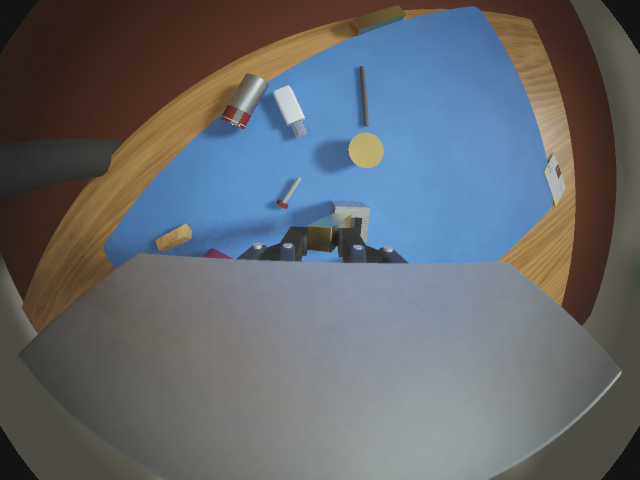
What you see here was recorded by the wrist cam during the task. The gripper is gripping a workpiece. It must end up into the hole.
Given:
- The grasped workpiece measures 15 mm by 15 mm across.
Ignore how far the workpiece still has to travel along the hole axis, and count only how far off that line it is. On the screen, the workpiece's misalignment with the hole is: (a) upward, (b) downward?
(a) upward
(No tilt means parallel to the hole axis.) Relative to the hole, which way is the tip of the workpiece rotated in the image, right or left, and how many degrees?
Right, 22 degrees
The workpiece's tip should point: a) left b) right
a
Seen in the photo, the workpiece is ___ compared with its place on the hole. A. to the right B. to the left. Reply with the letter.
B
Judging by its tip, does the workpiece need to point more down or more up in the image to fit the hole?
up
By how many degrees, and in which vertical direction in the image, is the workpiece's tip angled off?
6° down
